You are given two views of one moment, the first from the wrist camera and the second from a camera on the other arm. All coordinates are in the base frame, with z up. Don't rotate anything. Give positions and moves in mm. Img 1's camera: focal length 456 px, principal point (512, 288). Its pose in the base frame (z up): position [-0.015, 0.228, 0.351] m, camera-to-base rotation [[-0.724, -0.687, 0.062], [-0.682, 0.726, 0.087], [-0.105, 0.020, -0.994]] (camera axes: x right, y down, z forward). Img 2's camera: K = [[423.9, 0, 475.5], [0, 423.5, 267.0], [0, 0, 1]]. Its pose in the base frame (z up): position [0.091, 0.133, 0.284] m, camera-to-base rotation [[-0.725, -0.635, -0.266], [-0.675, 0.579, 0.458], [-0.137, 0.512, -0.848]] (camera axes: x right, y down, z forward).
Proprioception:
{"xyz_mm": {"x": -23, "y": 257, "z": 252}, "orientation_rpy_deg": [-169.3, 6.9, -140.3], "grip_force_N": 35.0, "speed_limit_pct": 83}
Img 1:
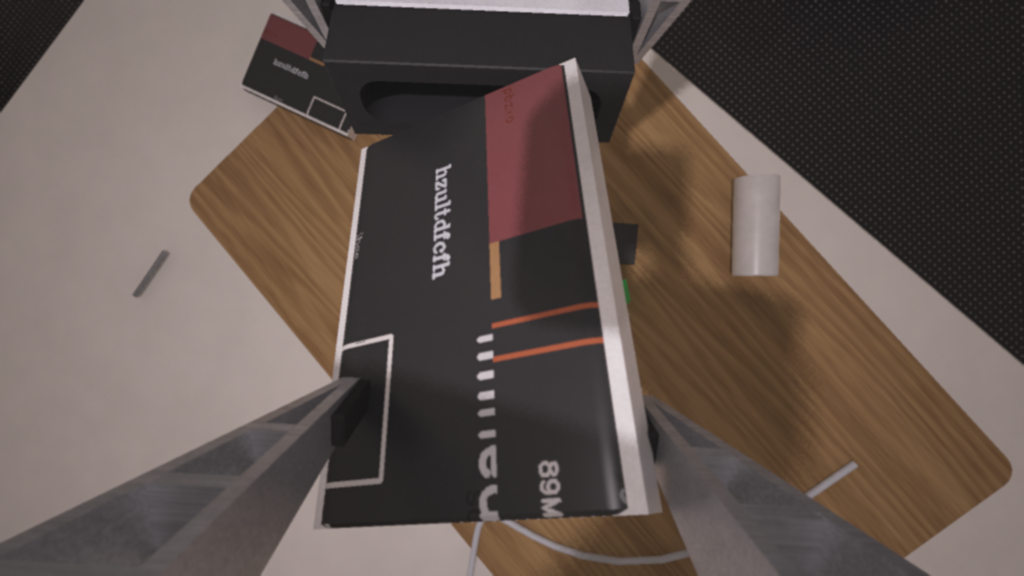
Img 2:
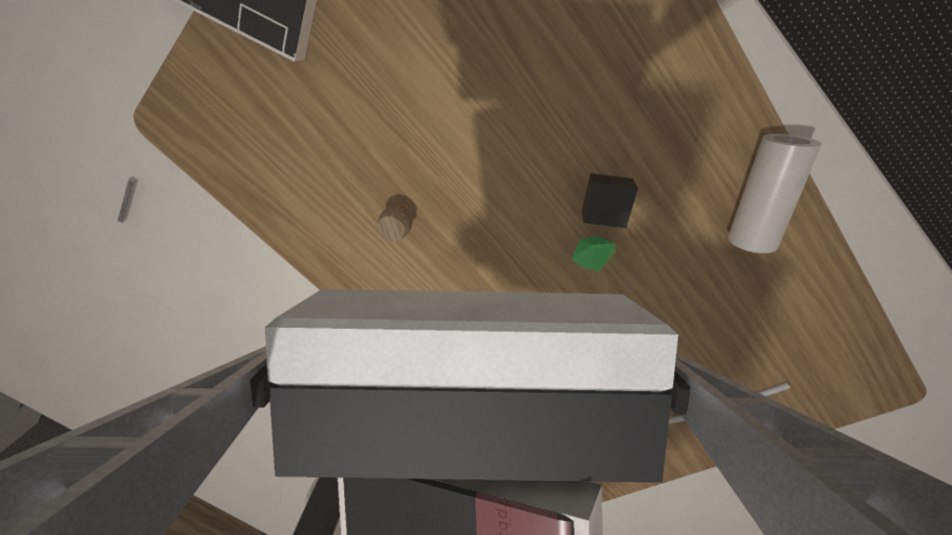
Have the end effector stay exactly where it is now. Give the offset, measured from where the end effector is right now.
{"x": 0, "y": 0, "z": 0}

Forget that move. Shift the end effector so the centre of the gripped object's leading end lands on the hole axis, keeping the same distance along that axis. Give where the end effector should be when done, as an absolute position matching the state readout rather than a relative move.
{"x": -26, "y": 255, "z": 251}
